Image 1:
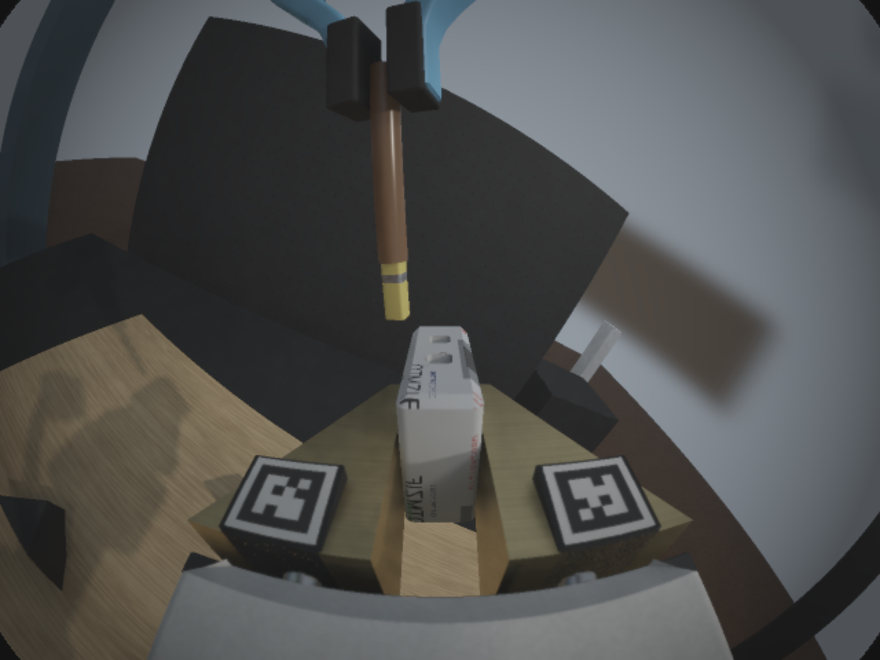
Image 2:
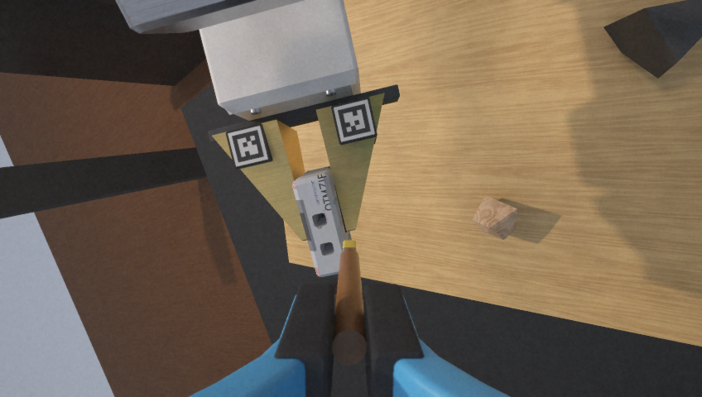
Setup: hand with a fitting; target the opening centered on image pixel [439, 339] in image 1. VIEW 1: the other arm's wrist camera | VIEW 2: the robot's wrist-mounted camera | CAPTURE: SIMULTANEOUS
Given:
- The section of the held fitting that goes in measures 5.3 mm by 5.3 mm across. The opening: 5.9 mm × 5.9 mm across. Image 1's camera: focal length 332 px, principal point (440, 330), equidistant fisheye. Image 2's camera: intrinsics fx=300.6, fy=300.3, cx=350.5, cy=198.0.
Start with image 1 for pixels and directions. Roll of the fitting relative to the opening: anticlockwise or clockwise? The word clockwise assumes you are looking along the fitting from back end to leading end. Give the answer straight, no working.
clockwise

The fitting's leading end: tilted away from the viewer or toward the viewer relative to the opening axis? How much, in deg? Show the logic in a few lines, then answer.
Leading end at (397, 316)
50 mm back along its center line: (385, 122)
If it were straight, that would be at (395, 123)
The difference has a component of 2.5 px toward the viewer
At about 1.23 px/mm, that's 2.5 / 1.23 = 2.0 mm
Its back end leans asin(2.0 / 50) = 2° that way, so its leading end points away from the viewer
=> away, 2 deg

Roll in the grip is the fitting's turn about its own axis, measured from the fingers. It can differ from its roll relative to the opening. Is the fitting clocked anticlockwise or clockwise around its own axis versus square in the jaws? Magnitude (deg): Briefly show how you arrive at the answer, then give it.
Across its leading end, its midline runs from (388, 316) to (407, 317)
Square in the fingers, that would run from (388, 316) to (407, 317)
So it's rolled about 0°
=> 0 deg

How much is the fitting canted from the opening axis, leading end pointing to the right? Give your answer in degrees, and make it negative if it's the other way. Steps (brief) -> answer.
Leading end at (397, 316)
50 mm back along its center line: (385, 122)
If it were straight, that would be at (395, 123)
The difference has a component of 9.2 px to the left
At about 4.06 px/mm, that's 9.2 / 4.06 = 2.3 mm
Its back end leans asin(2.3 / 50) = 3° that way, so its leading end points to the right
=> 3
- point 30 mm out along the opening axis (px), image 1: (439, 225)
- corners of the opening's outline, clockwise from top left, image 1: (429, 335), (450, 335), (451, 342), (428, 342)
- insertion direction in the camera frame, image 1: [0.00, 0.95, 0.30]
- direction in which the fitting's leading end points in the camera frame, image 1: [0.04, 0.94, 0.34]
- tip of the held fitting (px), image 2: (349, 246)
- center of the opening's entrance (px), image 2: (327, 248)
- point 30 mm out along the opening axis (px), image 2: (318, 281)
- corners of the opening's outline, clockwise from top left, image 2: (319, 244), (331, 241), (335, 253), (322, 256)
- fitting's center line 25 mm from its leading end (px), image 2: (349, 269)
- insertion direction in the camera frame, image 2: [0.03, -0.22, 0.98]
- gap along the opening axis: 6.7 mm
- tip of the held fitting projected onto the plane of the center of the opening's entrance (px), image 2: (350, 240)
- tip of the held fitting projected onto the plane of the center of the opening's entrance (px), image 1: (398, 341)

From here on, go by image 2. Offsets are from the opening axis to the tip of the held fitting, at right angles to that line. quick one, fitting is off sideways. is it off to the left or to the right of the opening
to the right

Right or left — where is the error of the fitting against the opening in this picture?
Right
